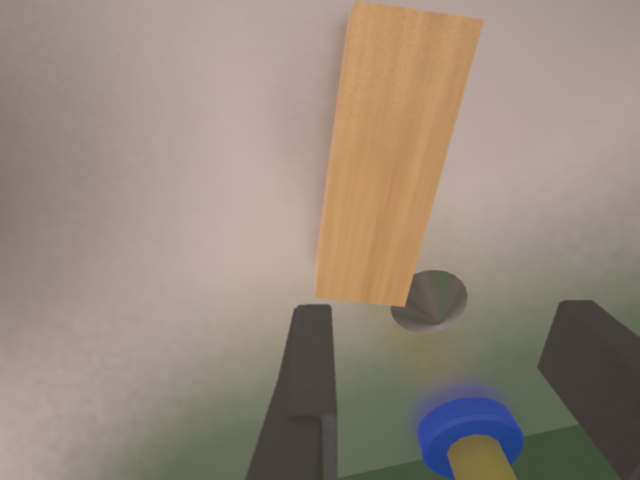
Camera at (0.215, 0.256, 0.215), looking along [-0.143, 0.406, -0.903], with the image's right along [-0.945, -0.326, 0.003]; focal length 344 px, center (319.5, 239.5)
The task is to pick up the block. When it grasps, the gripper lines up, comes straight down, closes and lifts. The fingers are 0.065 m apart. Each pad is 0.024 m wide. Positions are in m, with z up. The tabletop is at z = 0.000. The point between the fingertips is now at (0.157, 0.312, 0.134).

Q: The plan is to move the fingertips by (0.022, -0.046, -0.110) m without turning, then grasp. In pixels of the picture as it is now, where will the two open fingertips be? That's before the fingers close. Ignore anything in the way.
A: (314, 121) and (437, 119)

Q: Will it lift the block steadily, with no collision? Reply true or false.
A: false

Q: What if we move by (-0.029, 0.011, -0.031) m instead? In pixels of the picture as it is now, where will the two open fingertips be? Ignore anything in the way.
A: (386, 324) and (545, 322)

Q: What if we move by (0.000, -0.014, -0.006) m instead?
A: (346, 290) and (562, 286)

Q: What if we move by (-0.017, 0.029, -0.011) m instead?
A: (348, 387) and (523, 384)

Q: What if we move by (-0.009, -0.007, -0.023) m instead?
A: (359, 286) and (539, 284)

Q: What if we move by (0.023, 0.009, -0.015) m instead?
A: (259, 311) and (447, 308)

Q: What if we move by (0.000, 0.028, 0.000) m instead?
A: (303, 401) and (496, 398)

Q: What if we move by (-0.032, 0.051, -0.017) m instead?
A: (361, 419) and (515, 417)

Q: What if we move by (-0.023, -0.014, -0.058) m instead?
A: (387, 240) and (532, 237)
